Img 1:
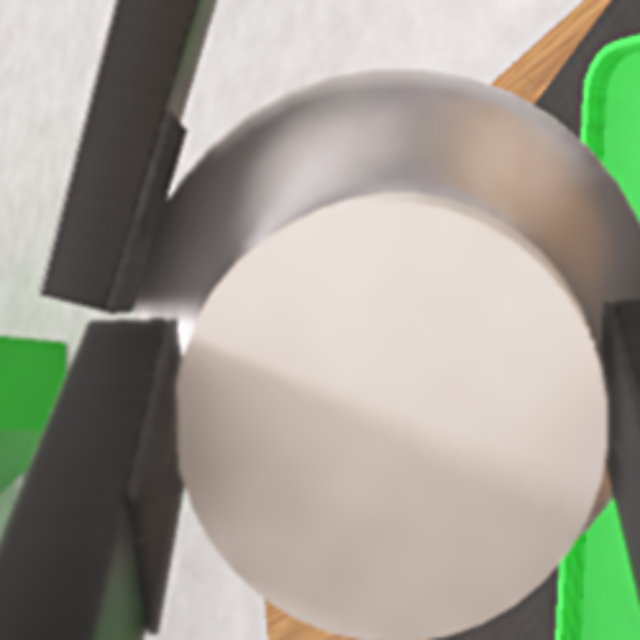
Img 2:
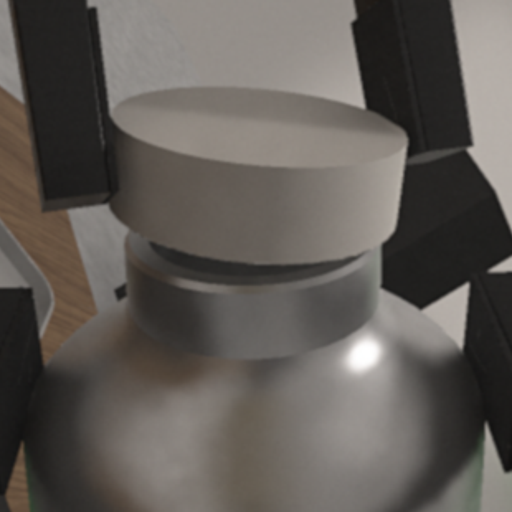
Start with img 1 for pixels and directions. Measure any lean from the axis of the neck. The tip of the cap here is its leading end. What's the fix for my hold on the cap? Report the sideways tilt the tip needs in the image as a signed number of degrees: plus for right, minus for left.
-6.3°
